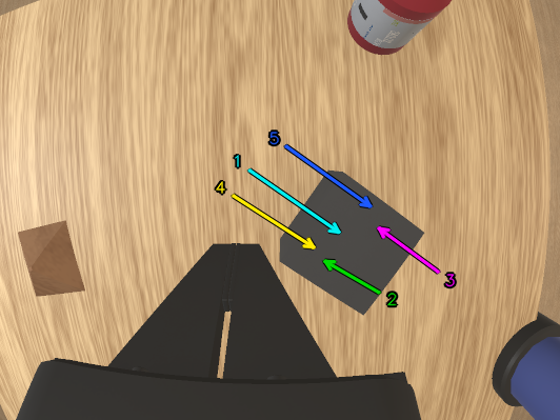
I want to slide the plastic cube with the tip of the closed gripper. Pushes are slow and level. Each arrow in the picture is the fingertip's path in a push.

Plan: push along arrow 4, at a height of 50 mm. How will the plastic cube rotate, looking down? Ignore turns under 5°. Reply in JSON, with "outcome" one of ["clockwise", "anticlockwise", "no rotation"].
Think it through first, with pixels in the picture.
The push goes from (233, 195) to (313, 247).
In the picture, it goes mostly right.
The center of mass is at (345, 236). Projected to the push's height, it's at (352, 244).
The push's line passes below the center of mass.
Pushing right, below the center of mass, turns it counterclockwise.
Answer: {"outcome": "anticlockwise"}
